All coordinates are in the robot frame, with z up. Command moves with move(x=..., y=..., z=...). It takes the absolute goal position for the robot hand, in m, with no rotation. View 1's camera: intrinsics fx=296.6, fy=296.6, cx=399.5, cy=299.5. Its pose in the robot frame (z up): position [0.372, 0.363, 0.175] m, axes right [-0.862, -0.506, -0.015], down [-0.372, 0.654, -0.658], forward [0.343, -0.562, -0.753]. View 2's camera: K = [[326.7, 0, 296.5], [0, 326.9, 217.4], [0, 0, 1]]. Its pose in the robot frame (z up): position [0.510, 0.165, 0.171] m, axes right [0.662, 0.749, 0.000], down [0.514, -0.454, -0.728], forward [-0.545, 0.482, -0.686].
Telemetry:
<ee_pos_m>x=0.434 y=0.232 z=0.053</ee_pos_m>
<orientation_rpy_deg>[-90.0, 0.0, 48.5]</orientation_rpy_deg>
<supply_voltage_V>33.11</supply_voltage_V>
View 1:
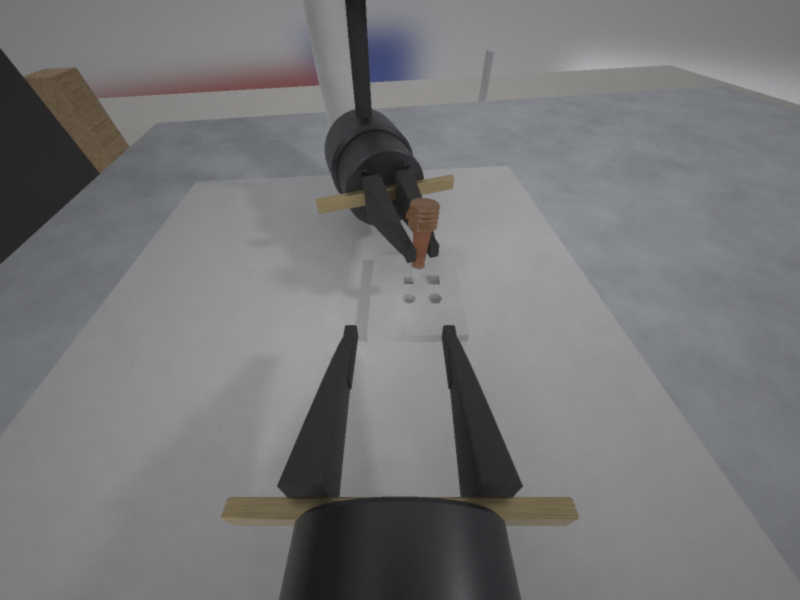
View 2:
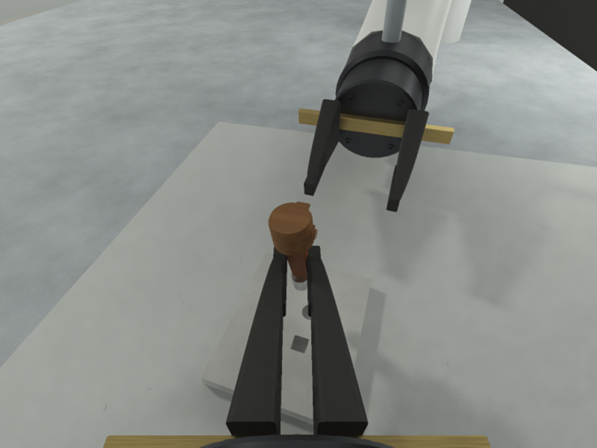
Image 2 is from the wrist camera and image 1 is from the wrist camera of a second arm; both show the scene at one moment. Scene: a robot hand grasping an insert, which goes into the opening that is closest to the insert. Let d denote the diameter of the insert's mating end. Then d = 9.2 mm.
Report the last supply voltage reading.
33.11 V
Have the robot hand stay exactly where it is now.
move(x=0.434, y=0.232, z=0.053)
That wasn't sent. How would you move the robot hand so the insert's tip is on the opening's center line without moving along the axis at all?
move(x=0.439, y=0.234, z=0.053)
